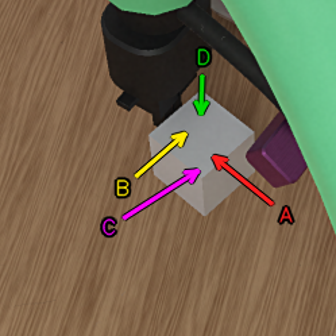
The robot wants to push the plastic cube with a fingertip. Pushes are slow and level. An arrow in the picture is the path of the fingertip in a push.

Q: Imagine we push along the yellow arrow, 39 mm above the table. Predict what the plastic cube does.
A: It slides, and turns clockwise by about 30° (seen from above).
